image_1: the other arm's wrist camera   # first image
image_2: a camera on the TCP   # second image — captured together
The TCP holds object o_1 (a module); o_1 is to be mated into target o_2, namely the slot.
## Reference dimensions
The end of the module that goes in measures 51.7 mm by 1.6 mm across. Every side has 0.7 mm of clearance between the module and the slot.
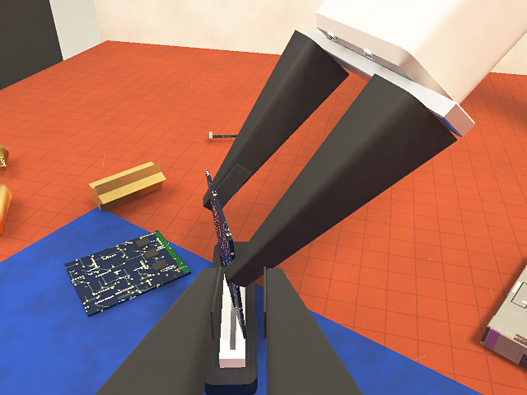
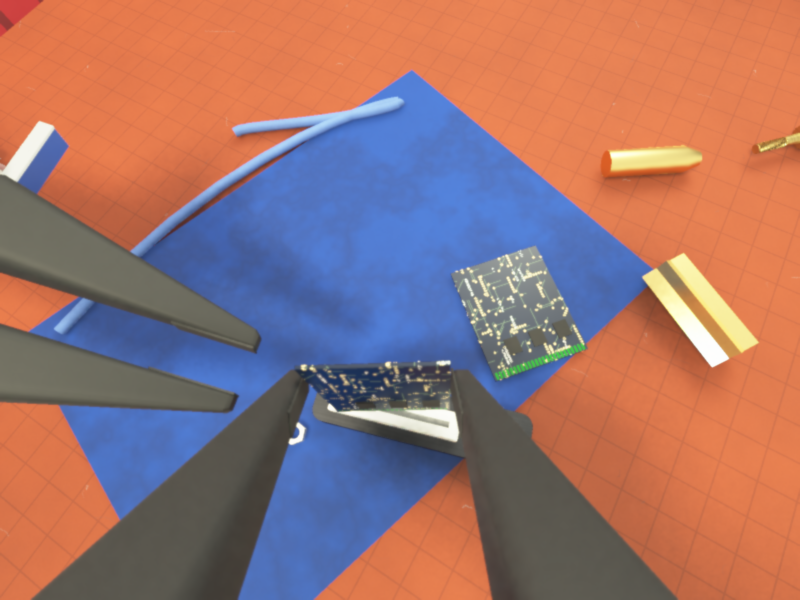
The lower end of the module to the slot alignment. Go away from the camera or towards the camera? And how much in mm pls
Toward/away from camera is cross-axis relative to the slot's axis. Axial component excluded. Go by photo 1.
0.0 mm
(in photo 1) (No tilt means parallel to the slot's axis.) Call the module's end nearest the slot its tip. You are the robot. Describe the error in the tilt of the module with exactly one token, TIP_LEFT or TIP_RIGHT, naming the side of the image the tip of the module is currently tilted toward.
TIP_RIGHT
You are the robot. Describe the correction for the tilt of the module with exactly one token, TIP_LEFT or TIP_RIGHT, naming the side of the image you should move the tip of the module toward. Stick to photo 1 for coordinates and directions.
TIP_LEFT
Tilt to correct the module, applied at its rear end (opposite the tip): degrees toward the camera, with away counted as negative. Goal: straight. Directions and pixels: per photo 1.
-4°
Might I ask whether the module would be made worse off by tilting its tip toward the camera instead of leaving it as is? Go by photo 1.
No
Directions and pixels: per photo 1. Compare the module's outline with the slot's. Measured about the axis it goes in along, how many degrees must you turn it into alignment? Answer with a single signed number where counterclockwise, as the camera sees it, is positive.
-14 degrees
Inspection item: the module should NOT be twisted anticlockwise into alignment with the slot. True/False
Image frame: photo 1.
True
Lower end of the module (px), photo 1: (233, 298)
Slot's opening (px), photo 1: (233, 308)
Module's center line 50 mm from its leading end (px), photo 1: (221, 227)
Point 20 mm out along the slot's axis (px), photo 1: (232, 281)
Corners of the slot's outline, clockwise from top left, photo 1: (232, 274), (237, 274), (235, 349), (229, 350)
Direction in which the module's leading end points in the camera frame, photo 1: [0.06, 0.79, 0.61]
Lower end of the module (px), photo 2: (393, 409)
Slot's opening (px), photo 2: (394, 411)
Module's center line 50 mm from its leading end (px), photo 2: (377, 378)
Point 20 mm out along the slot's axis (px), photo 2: (391, 405)
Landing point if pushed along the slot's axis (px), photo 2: (394, 411)
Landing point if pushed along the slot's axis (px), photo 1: (233, 308)
